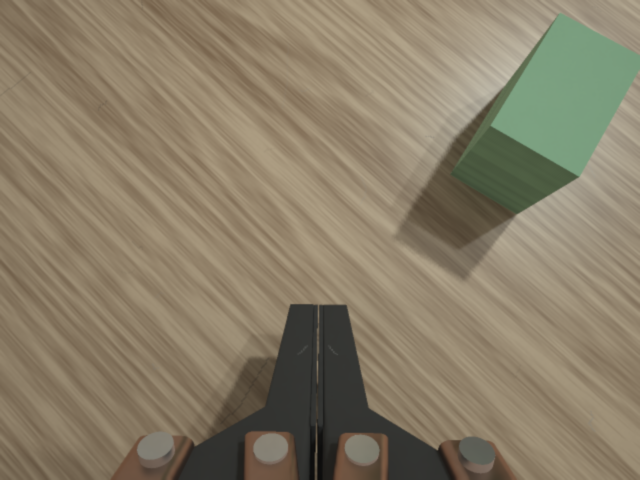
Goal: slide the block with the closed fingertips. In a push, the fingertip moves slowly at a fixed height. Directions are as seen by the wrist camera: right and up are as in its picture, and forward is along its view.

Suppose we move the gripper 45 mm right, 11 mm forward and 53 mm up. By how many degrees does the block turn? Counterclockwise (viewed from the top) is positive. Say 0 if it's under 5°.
-40
